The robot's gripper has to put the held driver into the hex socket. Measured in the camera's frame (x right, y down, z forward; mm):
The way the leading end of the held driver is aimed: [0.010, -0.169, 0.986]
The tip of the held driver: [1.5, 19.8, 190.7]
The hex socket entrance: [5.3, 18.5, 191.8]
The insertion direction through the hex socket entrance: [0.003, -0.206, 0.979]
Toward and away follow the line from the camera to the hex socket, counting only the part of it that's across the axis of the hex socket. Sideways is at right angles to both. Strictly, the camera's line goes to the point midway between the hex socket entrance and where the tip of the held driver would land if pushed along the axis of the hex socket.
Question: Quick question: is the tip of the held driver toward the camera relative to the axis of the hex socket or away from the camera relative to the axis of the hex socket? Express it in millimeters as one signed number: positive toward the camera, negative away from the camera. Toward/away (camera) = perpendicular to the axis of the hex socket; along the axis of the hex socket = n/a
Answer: -0.8
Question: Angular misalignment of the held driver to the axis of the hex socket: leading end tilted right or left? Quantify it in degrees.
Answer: Right, 0.3 deg
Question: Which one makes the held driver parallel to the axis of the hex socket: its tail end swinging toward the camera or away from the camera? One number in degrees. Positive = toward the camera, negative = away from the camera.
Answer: -2.2
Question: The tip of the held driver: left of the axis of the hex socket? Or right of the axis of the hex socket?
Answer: Left
